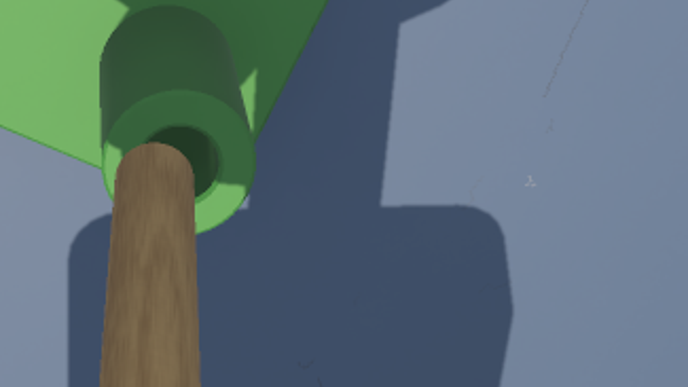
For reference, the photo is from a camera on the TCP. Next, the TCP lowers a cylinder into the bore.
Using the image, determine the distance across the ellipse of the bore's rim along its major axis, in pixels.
80

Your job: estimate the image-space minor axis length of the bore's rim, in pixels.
75

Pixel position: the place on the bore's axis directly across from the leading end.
[182, 188]

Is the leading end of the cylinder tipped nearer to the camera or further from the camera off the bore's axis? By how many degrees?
1° further

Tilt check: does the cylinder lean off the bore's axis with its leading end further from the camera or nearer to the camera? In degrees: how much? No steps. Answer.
1° further

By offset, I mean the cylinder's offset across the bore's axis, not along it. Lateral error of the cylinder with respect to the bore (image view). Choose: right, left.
Left

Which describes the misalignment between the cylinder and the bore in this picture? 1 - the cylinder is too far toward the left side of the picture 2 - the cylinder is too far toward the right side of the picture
1

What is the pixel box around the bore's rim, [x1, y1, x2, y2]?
[139, 128, 218, 203]

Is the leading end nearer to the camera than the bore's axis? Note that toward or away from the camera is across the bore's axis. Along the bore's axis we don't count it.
yes

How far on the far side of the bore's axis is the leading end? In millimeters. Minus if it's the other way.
-1

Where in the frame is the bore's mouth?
[179, 166]

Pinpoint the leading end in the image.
[154, 180]

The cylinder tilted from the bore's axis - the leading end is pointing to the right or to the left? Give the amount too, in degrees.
3° right

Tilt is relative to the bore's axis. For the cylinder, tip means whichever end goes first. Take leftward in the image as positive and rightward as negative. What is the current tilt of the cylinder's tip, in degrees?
-3°

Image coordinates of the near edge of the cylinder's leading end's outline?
[149, 143]

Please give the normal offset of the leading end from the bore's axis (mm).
3
